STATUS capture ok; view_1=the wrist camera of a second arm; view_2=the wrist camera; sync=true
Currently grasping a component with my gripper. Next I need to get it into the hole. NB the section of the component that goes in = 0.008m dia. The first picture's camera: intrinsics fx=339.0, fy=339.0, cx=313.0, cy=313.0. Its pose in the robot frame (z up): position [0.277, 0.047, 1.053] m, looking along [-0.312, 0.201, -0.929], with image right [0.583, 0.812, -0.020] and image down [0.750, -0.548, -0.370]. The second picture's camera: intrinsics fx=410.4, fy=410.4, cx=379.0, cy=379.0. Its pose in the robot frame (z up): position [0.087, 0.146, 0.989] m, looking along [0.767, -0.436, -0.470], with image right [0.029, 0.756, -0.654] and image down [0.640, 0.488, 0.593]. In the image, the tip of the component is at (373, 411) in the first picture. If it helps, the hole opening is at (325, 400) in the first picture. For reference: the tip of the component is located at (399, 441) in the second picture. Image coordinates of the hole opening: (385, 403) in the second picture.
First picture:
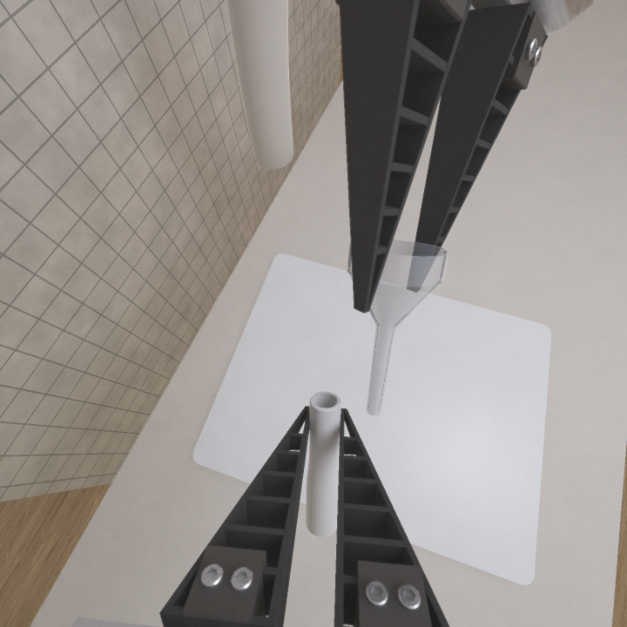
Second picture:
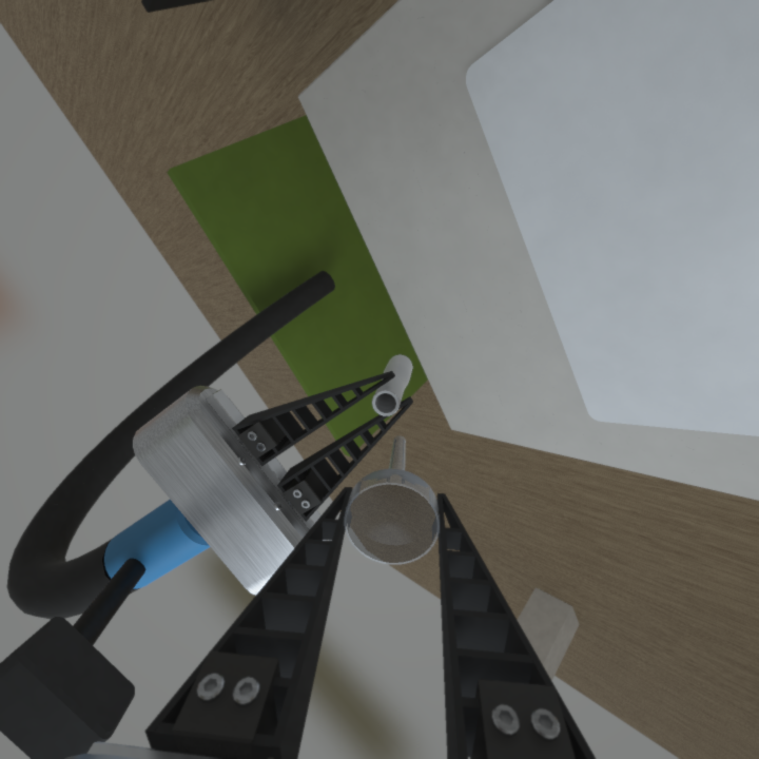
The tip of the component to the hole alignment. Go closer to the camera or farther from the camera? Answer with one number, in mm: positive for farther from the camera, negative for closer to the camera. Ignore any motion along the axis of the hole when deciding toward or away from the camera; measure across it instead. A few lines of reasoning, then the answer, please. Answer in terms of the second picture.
The second picture: tip at (399, 441), hole at (385, 403)
The first picture: tip at (373, 411), hole at (325, 400)
Let g be the gap along the axis, d the offset away from the second picture's camera, and s the offset to the right in the second picture
s ≈ 12.9 mm
In the second picture it looks 16.1 mm out along the axis: 0.34 g + 0.94 d - 0.08 s = 16.1
In the first picture it looks -3.8 mm out along the axis: 0.8 g - 0.48 d + 0.36 s = -3.8
Solving: g = 0.3 mm, d = 18.1 mm
=> -18.1
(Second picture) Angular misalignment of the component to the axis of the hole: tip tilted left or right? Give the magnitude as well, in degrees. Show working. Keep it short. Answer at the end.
Tip at (399, 441)
50 mm back along its center line: (394, 491)
If it were straight, that would be at (388, 489)
The difference has a component of 6.6 px right
At about 2.39 px/mm, that's 6.6 / 2.39 = 2.8 mm
Its tail end leans asin(2.8 / 50) = 3° that way, so its tip points left
=> left, 3 deg
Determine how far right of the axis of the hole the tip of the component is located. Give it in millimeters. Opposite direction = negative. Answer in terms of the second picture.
12.9
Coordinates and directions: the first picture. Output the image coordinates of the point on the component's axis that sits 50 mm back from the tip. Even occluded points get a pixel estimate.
(389, 304)
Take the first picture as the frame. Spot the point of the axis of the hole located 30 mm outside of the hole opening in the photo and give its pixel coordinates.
(327, 342)
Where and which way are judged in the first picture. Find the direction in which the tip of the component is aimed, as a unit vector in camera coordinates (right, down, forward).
[-0.06, 0.93, 0.36]
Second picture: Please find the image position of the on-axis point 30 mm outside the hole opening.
(377, 424)
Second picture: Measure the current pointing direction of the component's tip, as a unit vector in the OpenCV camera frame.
[0.09, -0.28, 0.95]
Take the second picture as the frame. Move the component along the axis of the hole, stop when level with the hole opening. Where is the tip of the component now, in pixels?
(399, 440)
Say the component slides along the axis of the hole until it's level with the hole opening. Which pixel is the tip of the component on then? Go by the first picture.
(373, 411)
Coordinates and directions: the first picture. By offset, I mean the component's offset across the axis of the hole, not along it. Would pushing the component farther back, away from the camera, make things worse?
No
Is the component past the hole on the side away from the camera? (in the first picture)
No
